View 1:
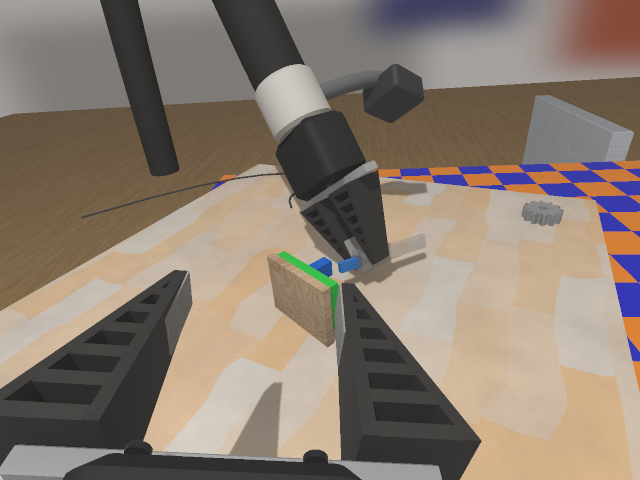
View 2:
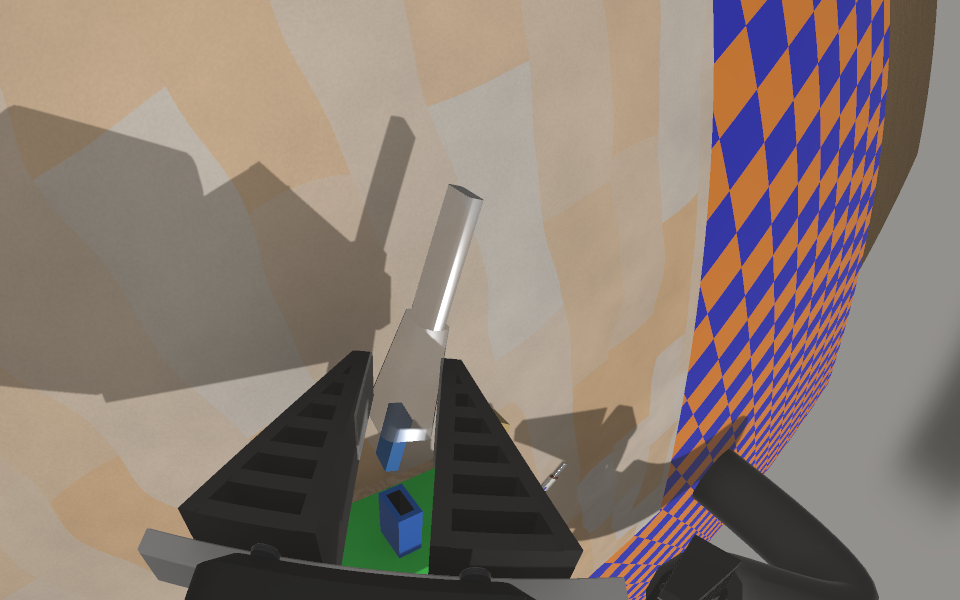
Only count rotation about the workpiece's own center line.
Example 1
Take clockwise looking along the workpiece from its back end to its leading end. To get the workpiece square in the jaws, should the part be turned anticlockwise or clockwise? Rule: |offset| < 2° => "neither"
Clockwise
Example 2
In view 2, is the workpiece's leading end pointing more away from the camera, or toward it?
Away
